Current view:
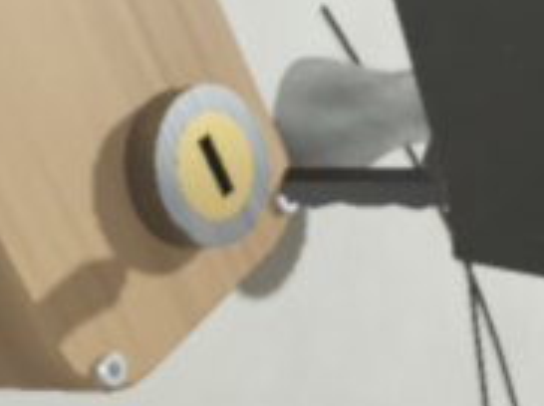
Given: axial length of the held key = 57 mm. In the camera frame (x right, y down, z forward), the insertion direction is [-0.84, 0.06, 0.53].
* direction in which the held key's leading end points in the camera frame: [-0.80, -0.01, 0.60]
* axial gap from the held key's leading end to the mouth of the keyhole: 9.6 mm

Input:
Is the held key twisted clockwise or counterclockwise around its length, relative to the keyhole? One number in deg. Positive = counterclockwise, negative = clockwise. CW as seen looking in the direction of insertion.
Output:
30

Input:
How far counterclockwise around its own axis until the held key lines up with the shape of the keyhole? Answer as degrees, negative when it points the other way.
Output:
-30
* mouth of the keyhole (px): [216, 165]
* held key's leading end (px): [286, 190]

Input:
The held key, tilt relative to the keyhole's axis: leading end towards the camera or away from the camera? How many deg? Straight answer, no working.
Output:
5 degrees away

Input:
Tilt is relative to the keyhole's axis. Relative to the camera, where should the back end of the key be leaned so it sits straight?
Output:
Away from the camera

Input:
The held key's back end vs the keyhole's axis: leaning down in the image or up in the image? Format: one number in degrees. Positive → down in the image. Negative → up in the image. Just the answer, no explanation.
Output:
4

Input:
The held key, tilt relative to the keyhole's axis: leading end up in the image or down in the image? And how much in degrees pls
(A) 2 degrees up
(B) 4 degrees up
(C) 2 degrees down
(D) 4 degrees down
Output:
B
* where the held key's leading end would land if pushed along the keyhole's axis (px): [232, 194]
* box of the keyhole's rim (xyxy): [196, 131, 234, 199]
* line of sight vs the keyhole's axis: 47 degrees
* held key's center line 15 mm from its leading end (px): [371, 191]

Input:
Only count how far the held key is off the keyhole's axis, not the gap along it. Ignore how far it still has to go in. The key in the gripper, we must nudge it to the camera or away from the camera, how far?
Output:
To the camera, 2.7 mm.

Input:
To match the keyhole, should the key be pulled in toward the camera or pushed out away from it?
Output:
Pulled in
